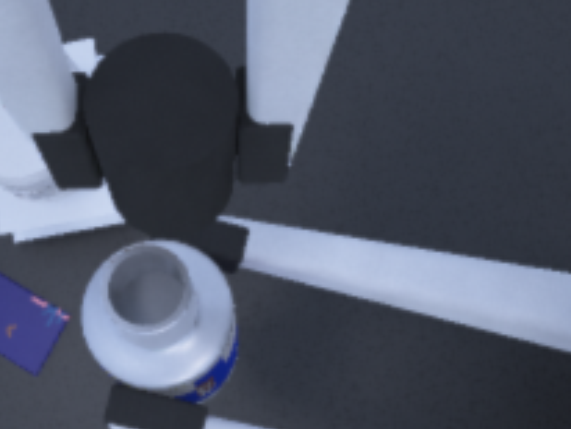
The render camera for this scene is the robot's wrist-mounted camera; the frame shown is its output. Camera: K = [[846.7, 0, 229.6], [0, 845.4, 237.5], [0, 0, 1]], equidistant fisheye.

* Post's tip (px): (145, 288)
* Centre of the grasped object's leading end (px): (170, 179)
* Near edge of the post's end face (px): (160, 331)
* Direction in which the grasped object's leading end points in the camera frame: [-0.02, 0.30, 0.95]
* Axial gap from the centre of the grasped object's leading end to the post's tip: 10.7 mm
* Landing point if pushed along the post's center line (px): (177, 204)
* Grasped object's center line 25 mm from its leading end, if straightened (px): (152, 104)
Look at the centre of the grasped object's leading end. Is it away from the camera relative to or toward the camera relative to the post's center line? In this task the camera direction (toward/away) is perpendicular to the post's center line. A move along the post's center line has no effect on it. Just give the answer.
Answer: Away
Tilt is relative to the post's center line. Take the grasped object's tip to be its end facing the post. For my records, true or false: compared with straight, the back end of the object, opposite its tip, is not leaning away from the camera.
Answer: True
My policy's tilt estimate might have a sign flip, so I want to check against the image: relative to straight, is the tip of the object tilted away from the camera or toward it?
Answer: The tip is tilted away from the camera.
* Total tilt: 4°
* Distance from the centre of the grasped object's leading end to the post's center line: 15.7 mm
